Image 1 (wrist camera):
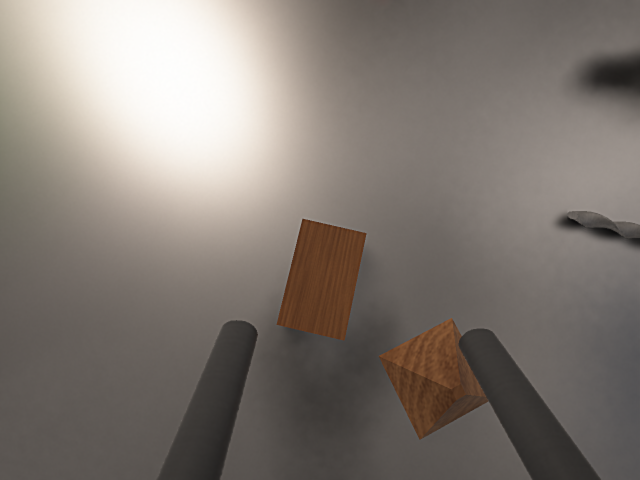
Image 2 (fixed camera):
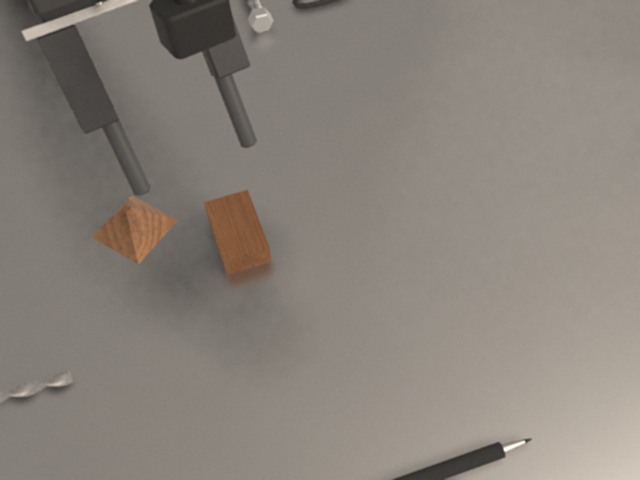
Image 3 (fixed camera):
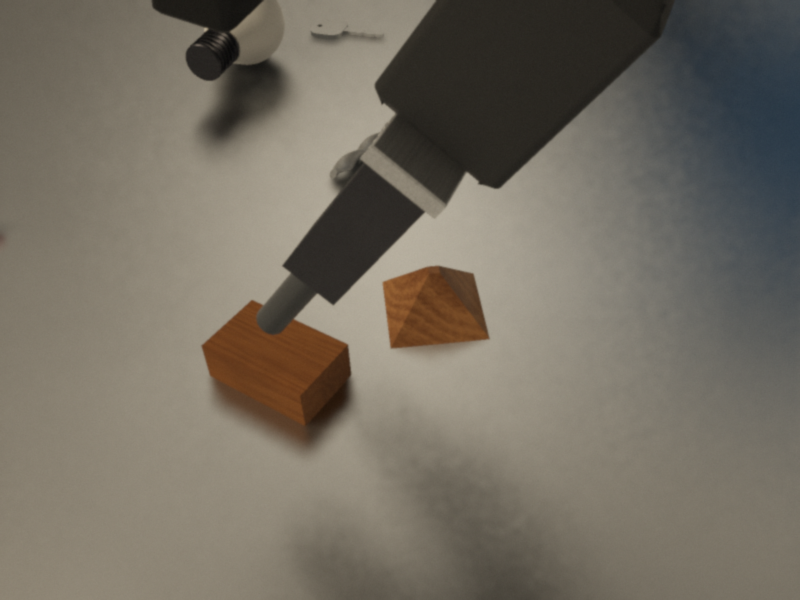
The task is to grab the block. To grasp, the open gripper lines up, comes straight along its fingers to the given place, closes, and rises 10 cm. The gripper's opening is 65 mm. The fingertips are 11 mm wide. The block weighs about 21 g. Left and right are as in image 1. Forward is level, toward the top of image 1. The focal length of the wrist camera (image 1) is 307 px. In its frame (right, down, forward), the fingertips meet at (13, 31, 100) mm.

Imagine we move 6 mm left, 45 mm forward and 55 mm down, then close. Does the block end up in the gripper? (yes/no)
yes

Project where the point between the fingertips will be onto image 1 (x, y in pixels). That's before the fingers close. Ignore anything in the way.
(330, 231)

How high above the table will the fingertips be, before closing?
11 mm

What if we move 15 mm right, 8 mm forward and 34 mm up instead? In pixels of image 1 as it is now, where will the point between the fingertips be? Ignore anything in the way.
(446, 314)

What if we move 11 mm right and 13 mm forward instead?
(389, 294)

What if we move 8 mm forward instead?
(357, 309)
